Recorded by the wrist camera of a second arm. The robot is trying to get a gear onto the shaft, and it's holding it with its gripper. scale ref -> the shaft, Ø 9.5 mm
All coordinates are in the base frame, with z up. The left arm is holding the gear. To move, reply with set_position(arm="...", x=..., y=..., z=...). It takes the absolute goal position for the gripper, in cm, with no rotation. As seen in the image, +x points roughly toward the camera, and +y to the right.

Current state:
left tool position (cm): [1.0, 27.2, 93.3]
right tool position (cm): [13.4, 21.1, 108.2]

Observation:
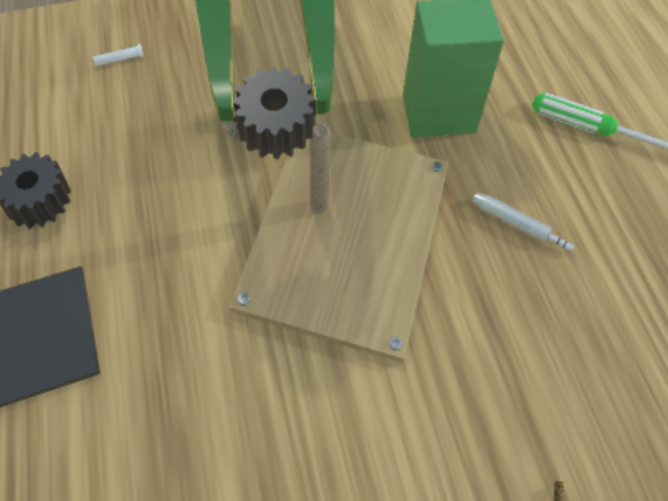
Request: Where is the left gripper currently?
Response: [1.0, 27.2, 93.3]

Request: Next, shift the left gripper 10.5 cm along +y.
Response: set_position(arm="left", x=1.0, y=37.7, z=93.3)

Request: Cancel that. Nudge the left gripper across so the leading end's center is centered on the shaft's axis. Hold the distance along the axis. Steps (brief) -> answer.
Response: Now at [1.0, 27.2, 93.3]
Move by [-0.4, 2.0, 0.0]
x: 1.0 - 0.4 = 0.6
y: 27.2 + 2.0 = 29.2
z: 93.3 + 0.0 = 93.3
Final answer: set_position(arm="left", x=0.6, y=29.2, z=93.3)
